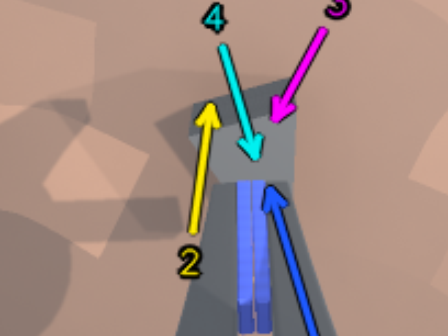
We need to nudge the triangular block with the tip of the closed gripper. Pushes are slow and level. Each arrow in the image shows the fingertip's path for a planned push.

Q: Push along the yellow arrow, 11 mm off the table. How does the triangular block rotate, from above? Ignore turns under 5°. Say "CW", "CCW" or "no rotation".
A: CW
